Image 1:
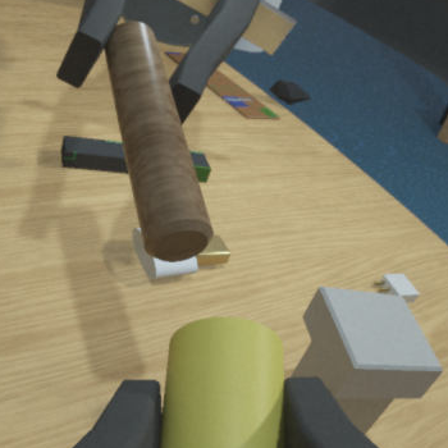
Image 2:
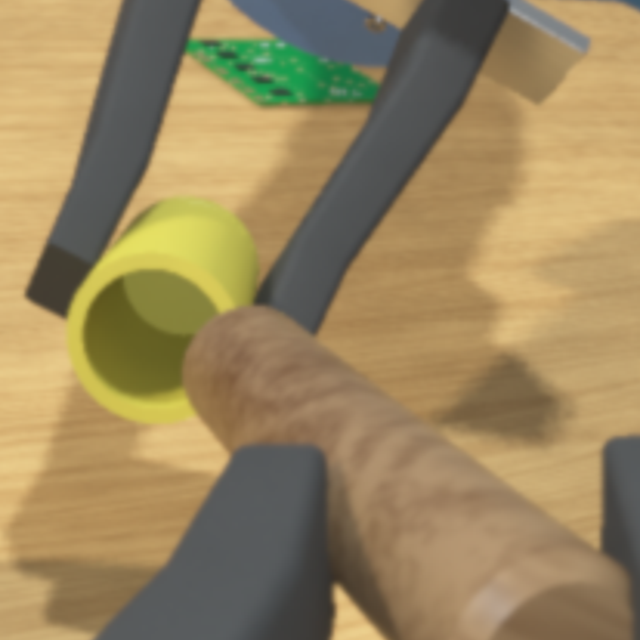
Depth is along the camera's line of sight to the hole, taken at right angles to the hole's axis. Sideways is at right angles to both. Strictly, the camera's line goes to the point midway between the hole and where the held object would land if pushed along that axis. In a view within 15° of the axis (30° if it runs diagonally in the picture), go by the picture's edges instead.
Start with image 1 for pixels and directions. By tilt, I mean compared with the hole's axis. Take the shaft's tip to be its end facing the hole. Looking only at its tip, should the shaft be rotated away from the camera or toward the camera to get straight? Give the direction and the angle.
Toward the camera, 9.2°

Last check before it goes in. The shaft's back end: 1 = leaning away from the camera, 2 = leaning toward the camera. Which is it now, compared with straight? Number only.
2

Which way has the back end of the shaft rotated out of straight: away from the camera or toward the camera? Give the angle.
Toward the camera, 9.2°

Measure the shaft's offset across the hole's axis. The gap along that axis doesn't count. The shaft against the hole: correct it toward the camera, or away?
away

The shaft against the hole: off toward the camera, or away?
toward the camera

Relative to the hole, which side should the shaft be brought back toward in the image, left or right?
Right

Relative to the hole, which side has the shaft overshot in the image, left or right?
Left

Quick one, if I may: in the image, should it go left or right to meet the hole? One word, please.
right

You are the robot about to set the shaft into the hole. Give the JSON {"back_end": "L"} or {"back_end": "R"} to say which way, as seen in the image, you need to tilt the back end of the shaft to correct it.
{"back_end": "R"}
